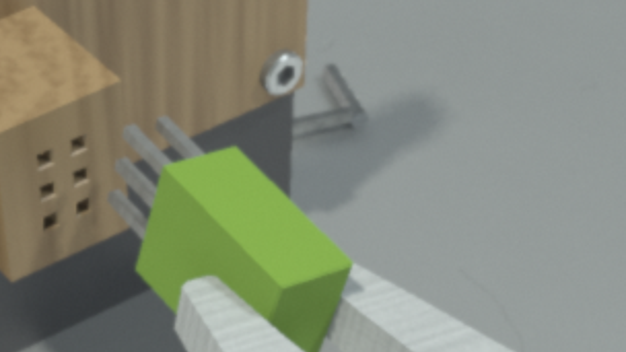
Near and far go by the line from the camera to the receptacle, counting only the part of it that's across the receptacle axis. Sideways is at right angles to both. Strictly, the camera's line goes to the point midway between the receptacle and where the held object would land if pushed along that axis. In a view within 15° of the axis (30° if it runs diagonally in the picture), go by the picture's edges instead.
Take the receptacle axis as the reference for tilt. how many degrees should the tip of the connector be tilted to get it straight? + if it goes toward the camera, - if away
-6°
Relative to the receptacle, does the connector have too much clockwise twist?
Yes.
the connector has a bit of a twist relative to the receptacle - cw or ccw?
cw
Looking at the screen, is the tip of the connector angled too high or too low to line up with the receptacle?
Too high
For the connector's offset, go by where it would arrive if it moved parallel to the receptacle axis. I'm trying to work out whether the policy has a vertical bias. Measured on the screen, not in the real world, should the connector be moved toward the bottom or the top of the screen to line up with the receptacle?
Bottom
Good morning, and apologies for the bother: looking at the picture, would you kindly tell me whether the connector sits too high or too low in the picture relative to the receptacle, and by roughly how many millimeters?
Too high, by 9 mm
